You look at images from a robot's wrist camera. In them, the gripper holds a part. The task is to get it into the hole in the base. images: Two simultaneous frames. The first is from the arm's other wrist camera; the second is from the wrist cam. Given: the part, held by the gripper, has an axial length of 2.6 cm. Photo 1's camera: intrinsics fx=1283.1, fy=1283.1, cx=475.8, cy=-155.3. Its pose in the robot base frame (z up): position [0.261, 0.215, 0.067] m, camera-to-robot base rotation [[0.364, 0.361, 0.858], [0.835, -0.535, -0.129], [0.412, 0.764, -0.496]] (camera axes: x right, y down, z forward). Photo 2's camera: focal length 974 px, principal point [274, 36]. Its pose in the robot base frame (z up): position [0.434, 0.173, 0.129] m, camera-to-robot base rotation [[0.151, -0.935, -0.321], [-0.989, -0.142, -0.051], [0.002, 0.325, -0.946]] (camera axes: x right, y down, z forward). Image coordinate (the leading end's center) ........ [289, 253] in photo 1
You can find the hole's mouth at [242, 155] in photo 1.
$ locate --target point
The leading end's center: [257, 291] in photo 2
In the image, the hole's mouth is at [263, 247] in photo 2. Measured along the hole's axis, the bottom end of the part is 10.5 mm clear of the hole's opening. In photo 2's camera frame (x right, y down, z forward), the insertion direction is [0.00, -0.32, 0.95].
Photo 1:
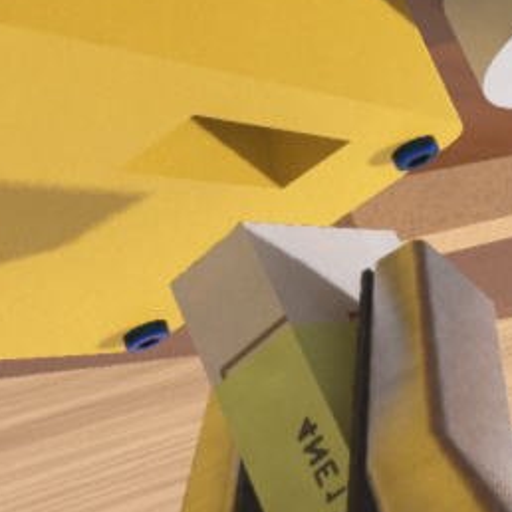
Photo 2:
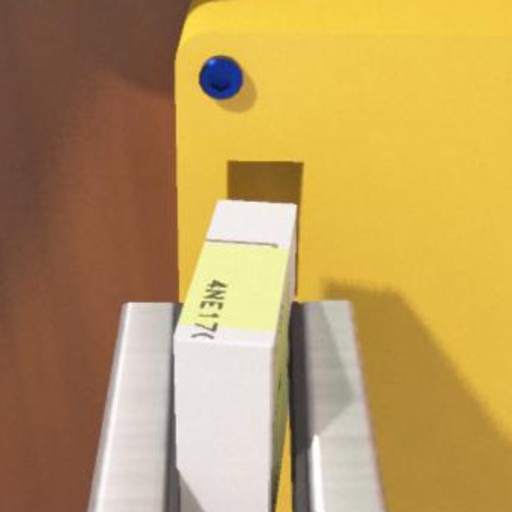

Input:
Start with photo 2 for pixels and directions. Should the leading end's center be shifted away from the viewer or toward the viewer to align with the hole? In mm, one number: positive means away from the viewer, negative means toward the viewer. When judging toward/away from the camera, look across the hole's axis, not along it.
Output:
0.5
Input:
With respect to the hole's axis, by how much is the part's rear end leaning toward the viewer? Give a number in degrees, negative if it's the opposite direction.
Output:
0
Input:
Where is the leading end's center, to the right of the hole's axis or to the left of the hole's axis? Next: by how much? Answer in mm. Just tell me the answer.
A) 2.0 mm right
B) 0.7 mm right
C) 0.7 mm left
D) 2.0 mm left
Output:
C
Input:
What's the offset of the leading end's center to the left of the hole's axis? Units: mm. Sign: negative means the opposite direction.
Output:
0.7
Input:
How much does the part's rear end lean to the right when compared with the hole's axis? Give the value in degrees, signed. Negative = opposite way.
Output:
-6
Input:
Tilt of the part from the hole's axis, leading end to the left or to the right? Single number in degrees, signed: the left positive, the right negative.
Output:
-6
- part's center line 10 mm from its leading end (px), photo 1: [337, 353]
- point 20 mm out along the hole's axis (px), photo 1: [316, 358]
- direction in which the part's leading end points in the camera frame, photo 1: [-0.49, -0.70, 0.52]
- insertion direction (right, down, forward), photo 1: [-0.41, -0.76, 0.50]
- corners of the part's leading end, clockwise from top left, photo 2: [218, 198], [296, 203], [292, 379], [220, 373]
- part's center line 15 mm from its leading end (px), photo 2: [239, 374]
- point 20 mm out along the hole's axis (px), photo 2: [262, 346]
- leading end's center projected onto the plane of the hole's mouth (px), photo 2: [258, 244]
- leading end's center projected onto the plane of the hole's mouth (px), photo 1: [251, 151]
